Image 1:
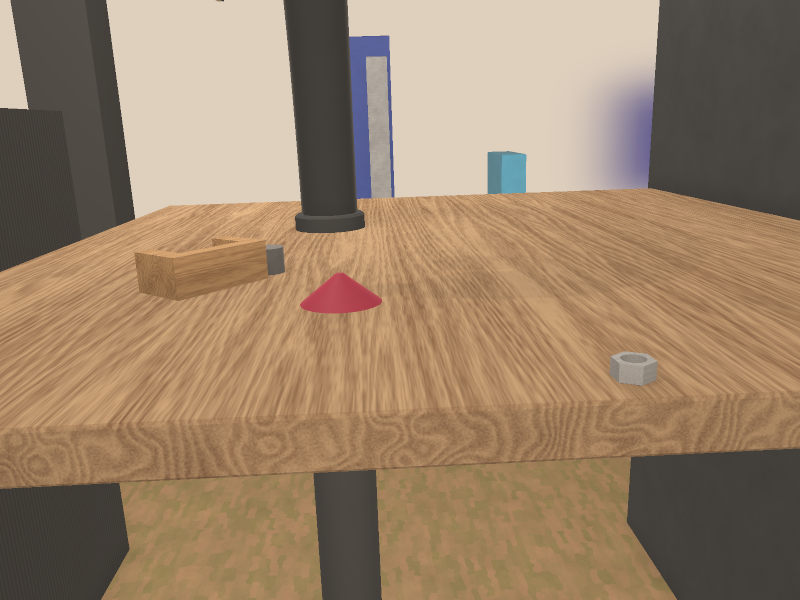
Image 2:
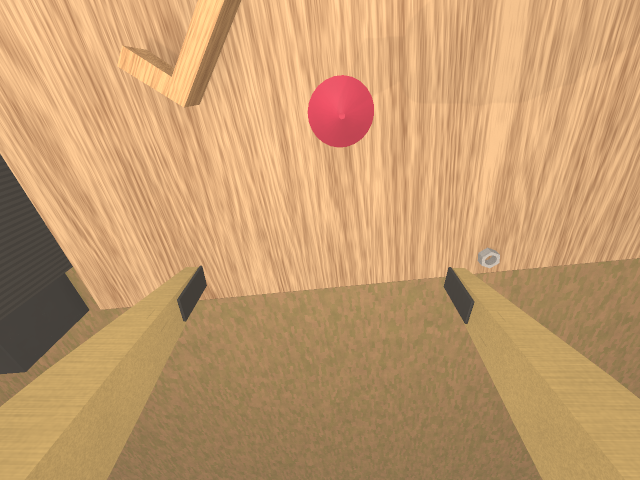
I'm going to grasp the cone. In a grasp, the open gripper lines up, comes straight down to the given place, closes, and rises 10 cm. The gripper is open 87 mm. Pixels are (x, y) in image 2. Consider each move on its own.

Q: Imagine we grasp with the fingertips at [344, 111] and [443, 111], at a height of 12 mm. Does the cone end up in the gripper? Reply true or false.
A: false

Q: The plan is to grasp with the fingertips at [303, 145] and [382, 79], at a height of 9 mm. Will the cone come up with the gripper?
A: No

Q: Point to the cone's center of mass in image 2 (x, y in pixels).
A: [341, 114]
